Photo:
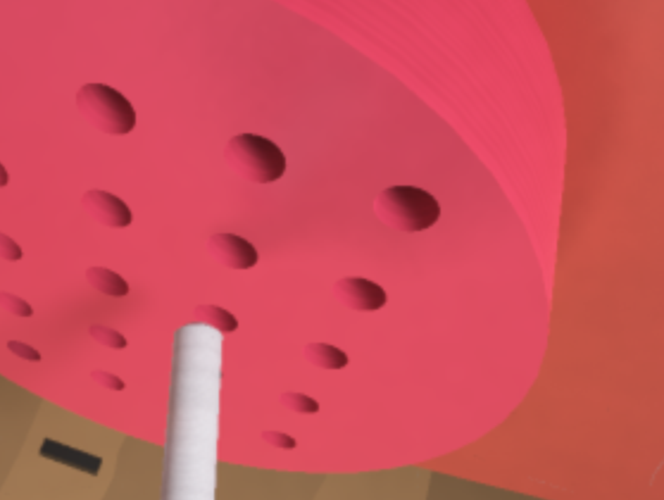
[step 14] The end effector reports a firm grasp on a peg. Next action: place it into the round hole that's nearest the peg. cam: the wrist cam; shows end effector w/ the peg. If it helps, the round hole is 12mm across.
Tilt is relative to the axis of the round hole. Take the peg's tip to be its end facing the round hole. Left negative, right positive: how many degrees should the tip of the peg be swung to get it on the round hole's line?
15.2°
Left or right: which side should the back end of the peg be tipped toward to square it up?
Left
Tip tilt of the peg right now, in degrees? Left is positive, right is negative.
+15.2°
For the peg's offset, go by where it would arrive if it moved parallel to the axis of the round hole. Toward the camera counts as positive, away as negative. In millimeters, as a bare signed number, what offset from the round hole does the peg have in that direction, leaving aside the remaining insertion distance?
-3.3
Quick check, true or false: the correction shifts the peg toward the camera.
True
